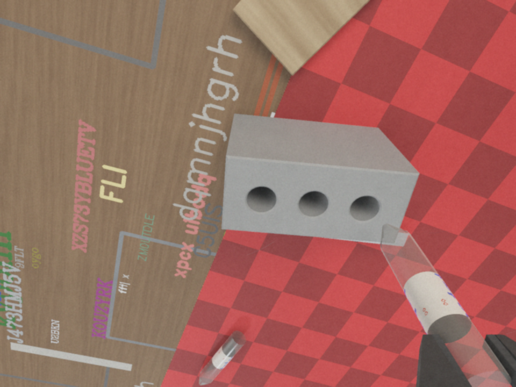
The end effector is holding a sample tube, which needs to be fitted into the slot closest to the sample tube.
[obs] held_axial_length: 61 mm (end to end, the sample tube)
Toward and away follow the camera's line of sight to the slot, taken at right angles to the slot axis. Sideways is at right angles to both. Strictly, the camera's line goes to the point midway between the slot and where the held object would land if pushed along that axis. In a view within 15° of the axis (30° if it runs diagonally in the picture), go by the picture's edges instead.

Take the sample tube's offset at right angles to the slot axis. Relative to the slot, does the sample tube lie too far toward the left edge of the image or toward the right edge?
It lies too far toward the right edge.

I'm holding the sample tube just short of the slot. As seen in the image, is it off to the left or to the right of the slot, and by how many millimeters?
To the right, 3.9 mm

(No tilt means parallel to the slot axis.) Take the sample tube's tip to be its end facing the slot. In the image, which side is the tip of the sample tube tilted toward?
Left

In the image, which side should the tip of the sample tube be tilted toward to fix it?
Right
